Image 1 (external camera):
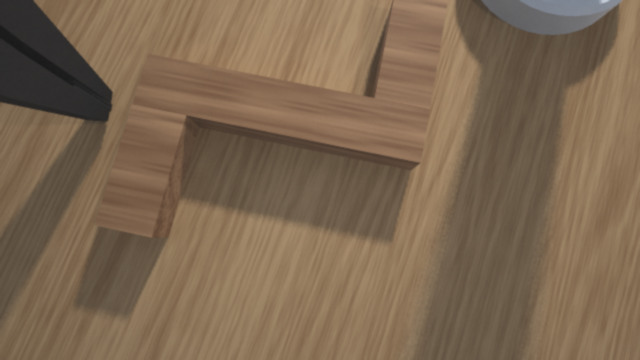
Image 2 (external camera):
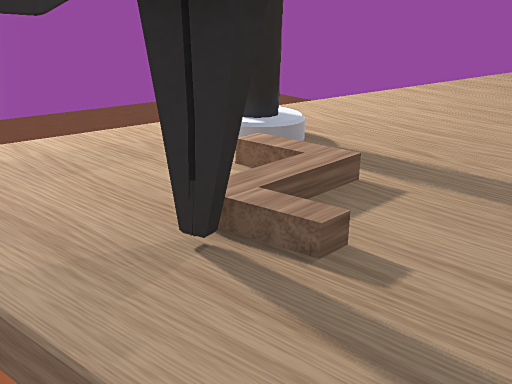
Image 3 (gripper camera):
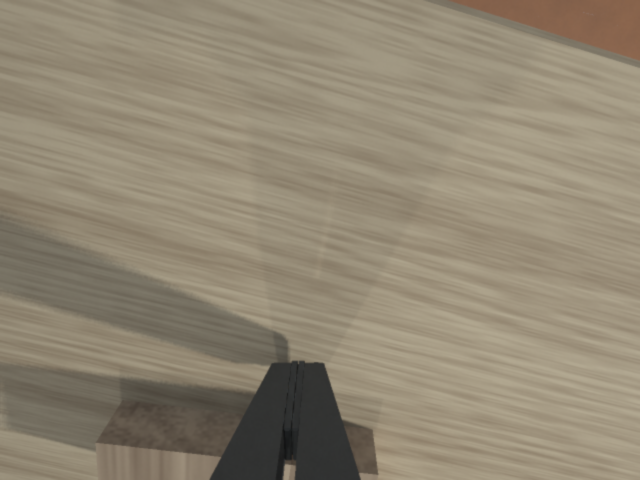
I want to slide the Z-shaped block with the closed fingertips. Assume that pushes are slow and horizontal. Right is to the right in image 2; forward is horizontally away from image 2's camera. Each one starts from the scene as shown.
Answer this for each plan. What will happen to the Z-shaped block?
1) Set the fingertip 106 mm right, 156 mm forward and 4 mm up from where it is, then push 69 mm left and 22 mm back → It slides, and turns counterclockwise by about 20° (seen from above).
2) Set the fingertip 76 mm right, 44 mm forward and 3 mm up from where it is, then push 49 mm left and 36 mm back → It slides, and turns clockwise by about 15° (seen from above).
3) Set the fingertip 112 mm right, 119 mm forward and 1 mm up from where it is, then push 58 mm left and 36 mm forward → It slides, and turns counterclockwise by about 30° (seen from above).
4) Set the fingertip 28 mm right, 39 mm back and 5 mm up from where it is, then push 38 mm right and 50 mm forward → It slides, and turns counterclockwise by about 10° (seen from above).
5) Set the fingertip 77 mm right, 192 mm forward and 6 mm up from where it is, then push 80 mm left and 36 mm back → It slides, and turns counterclockwise by about 25° (seen from above).
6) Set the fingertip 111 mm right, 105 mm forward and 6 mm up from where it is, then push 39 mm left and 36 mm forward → It slides, and turns counterclockwise by about 20° (seen from above).
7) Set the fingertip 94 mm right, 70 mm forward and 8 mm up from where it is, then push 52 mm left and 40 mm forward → It slides, and turns counterclockwise by about 20° (seen from above).
